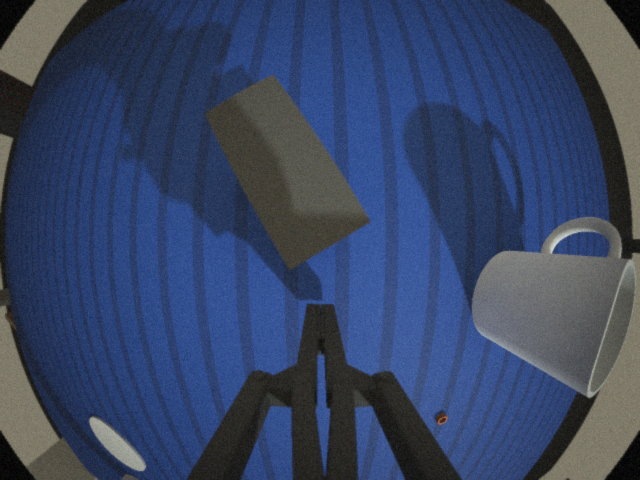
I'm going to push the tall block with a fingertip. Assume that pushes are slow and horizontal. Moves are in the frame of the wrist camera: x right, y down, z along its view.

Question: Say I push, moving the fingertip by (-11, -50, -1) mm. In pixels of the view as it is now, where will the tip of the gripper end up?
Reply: (300, 223)

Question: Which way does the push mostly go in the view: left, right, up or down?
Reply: up

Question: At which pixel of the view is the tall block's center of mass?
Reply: (289, 182)

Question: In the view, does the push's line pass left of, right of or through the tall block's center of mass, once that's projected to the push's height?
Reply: Through it

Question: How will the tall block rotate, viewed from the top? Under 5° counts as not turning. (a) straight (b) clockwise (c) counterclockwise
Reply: a

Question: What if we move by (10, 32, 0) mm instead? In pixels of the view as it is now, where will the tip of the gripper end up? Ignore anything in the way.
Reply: (335, 359)

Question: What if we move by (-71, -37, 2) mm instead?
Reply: (204, 245)
